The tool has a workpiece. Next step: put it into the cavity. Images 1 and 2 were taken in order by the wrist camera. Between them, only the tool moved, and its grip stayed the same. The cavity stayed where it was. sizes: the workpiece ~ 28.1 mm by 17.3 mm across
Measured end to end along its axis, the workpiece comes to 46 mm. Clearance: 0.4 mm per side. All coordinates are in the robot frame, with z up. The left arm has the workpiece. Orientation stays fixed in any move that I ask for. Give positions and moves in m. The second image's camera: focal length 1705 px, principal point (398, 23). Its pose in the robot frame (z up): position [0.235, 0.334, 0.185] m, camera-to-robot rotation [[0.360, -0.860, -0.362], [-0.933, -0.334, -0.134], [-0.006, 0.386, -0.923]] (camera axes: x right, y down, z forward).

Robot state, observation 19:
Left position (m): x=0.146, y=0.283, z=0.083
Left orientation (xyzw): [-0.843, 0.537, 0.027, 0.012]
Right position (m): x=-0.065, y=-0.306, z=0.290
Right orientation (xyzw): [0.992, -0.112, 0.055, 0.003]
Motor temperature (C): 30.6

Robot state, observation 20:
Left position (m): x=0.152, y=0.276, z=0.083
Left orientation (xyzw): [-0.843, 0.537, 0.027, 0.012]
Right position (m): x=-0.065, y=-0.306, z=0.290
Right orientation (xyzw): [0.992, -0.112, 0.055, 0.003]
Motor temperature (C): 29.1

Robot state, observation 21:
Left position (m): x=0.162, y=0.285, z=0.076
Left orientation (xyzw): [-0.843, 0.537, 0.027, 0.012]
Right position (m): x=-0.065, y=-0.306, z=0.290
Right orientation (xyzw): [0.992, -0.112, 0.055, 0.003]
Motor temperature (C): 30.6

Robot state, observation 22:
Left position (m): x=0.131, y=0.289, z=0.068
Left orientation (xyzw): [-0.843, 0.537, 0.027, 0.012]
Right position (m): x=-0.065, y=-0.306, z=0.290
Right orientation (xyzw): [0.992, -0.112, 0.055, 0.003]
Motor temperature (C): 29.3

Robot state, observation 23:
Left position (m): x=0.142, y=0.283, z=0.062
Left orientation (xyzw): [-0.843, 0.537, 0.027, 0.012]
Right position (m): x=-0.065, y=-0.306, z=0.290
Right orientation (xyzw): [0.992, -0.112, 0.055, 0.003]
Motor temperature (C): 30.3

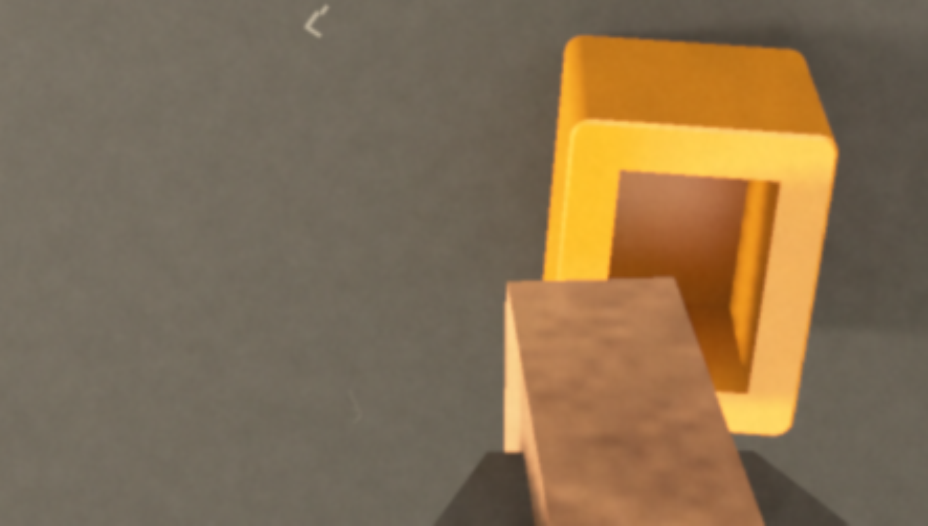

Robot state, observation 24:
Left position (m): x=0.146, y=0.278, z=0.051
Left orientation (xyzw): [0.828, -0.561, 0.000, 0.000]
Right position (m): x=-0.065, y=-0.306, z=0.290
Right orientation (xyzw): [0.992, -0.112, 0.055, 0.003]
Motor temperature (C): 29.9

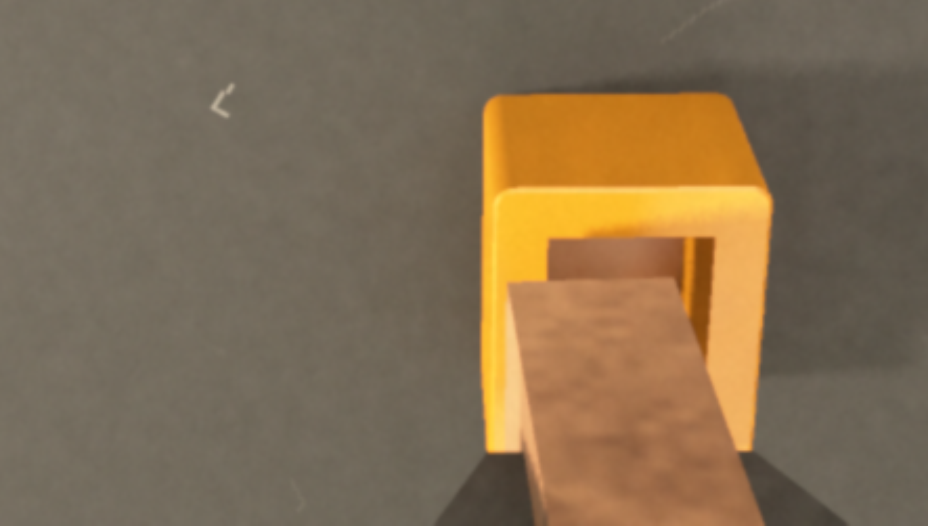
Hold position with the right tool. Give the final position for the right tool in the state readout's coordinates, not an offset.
x=-0.065, y=-0.306, z=0.290

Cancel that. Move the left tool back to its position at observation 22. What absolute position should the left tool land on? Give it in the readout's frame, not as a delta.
x=0.131, y=0.289, z=0.068

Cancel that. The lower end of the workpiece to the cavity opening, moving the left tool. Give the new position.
x=0.148, y=0.273, z=0.043
